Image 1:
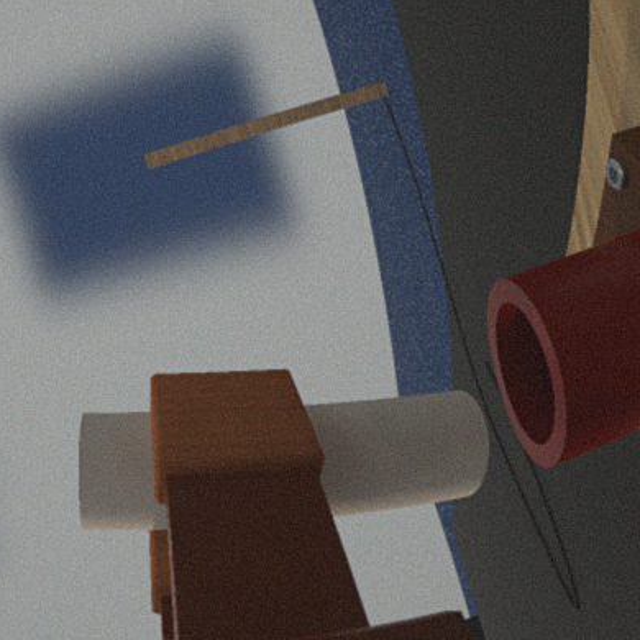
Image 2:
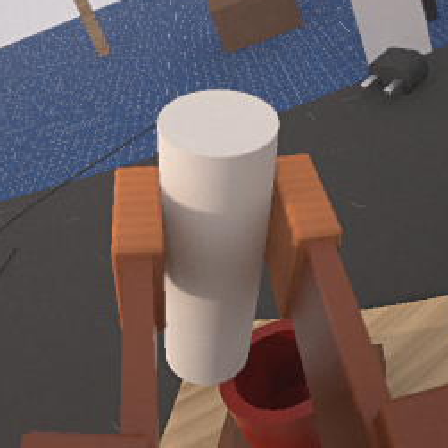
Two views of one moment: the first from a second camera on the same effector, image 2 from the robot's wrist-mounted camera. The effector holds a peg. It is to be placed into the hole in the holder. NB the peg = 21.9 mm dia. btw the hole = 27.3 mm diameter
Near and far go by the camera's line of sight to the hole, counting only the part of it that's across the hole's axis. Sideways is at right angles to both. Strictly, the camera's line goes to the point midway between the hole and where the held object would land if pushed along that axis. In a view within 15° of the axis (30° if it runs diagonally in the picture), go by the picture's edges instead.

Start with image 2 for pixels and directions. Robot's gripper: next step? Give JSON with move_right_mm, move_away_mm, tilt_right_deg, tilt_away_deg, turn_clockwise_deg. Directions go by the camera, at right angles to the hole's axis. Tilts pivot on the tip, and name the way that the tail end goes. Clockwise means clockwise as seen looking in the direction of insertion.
{"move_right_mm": 15.7, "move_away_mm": -8.0, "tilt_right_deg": -17, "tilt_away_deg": 11, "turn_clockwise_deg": 0}

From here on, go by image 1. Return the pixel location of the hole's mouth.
(523, 373)

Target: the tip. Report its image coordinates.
(460, 443)

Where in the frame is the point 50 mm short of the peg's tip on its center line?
(221, 468)

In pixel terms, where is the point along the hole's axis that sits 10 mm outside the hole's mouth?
(475, 390)

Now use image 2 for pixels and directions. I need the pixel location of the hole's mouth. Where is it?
(282, 368)

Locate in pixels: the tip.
(207, 350)

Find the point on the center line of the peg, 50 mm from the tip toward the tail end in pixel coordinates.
(214, 221)

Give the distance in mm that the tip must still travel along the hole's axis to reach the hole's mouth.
12.1 mm

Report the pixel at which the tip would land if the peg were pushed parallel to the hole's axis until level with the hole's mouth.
(220, 373)

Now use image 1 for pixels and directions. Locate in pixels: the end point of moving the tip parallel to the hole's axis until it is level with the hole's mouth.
(513, 425)

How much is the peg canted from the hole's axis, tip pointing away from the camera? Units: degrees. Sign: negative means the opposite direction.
+19
